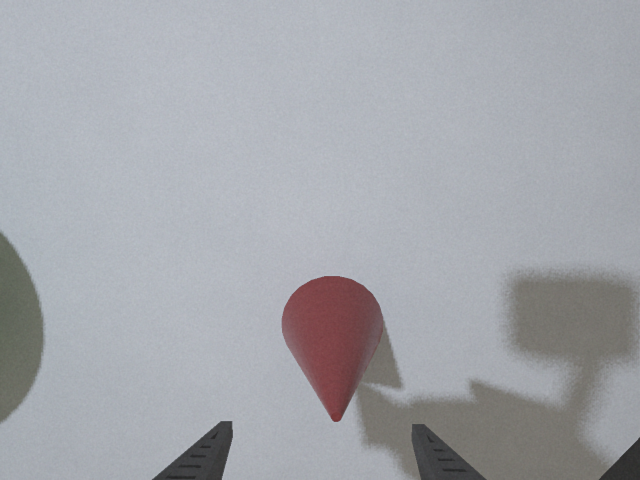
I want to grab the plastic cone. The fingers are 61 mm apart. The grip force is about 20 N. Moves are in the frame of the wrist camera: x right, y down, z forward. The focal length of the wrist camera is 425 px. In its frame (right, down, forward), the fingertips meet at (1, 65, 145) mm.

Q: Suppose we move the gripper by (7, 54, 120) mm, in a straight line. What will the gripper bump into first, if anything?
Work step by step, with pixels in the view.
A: Path of the gripper's tip: (322, 430) to (333, 431)
Height above the table: 129 mm to 23 mm
Nothing is in the way.
Answer: Nothing

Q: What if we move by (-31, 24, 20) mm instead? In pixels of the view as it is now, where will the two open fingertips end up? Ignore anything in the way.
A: (164, 469) and (321, 472)

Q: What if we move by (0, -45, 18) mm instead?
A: (242, 292) and (401, 294)

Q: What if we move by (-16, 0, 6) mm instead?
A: (191, 421) and (363, 423)

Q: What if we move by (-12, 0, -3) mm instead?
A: (196, 433) and (379, 436)
